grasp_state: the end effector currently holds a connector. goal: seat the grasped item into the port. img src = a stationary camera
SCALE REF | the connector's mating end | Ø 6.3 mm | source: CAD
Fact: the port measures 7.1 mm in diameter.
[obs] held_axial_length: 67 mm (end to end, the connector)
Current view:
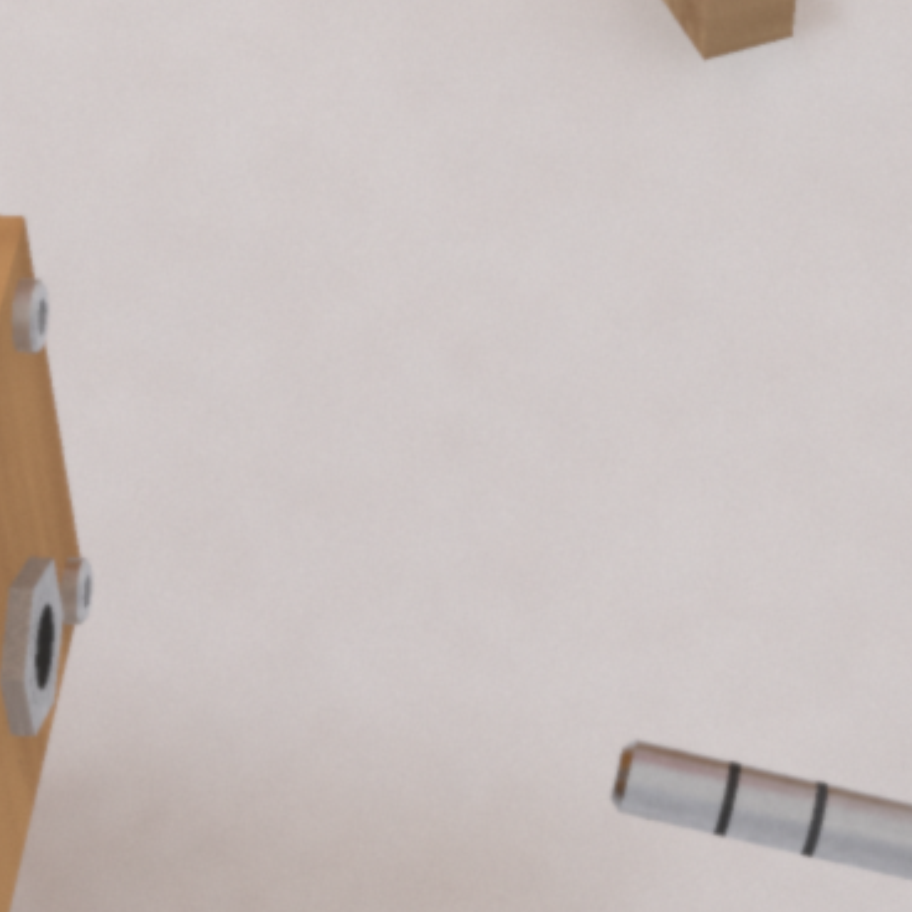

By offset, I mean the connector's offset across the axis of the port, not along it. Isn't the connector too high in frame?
No

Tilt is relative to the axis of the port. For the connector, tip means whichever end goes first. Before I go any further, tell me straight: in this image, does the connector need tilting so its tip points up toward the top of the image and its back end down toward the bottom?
No

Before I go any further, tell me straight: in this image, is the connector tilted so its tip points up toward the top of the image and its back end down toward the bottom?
Yes

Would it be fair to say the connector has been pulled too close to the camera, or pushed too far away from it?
pushed

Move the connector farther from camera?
No

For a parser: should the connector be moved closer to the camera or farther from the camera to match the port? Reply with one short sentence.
It should be moved closer to the camera.
